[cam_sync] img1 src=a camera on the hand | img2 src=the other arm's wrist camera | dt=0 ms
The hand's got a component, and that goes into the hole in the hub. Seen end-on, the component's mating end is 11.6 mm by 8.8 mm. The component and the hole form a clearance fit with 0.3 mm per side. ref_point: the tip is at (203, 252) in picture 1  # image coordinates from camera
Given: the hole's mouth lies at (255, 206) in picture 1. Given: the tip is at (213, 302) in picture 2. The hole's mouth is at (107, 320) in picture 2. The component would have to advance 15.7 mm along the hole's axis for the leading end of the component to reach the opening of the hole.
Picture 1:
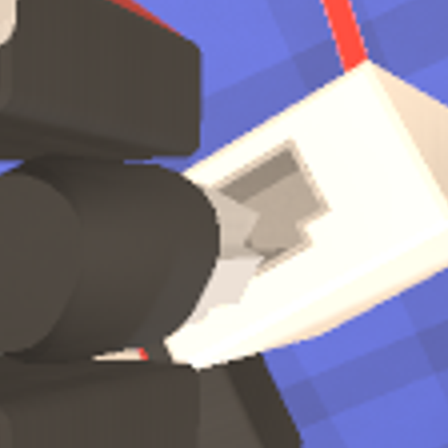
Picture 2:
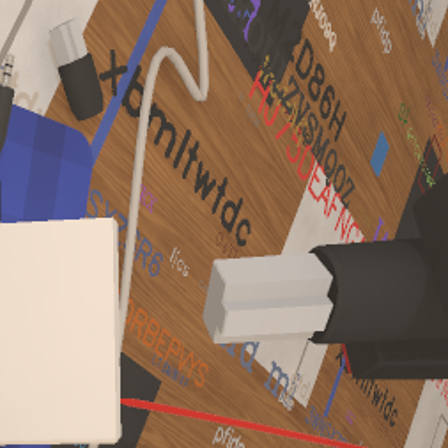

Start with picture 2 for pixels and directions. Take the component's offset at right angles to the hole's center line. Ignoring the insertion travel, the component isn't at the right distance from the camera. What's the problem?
It's too close to the camera.

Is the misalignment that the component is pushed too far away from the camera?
No

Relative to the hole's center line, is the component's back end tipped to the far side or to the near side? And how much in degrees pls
0°

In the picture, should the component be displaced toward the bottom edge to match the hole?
Yes

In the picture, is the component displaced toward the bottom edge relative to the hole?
No

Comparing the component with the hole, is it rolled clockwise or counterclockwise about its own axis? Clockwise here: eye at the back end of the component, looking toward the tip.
Counterclockwise
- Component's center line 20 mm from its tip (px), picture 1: (120, 256)
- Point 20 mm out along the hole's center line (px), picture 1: (193, 201)
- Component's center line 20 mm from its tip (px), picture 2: (348, 293)
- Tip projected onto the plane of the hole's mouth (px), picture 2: (111, 306)
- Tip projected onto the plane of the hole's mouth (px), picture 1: (250, 250)
